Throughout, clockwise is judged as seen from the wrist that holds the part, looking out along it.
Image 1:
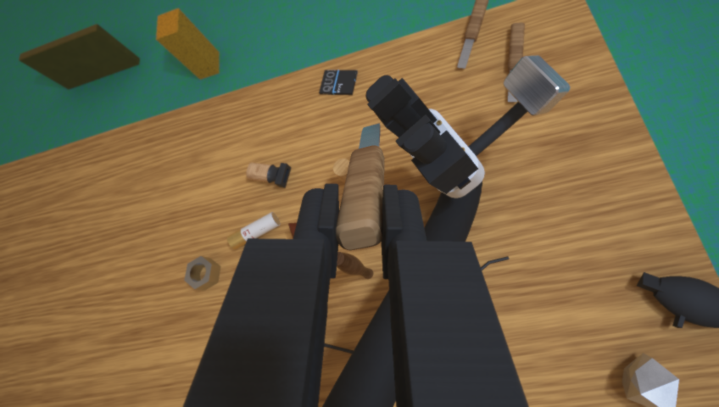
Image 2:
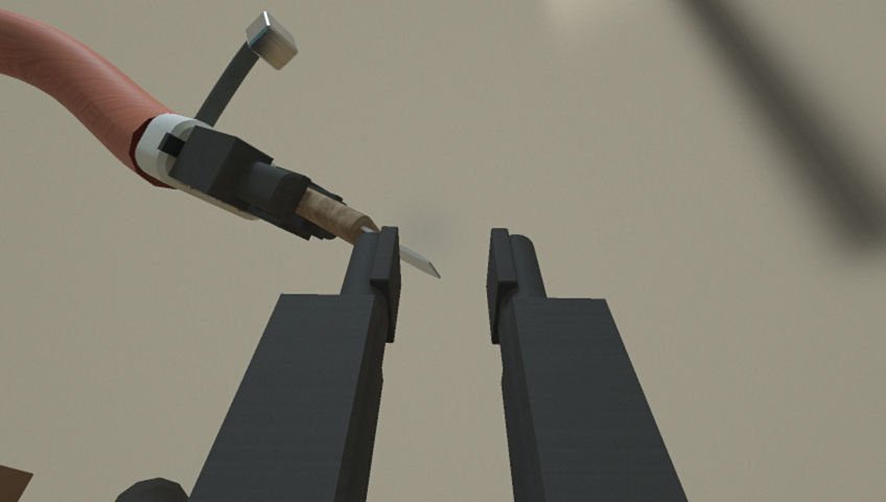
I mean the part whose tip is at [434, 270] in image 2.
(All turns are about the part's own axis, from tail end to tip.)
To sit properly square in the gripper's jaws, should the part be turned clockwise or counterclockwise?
Clockwise

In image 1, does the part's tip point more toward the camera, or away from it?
Away
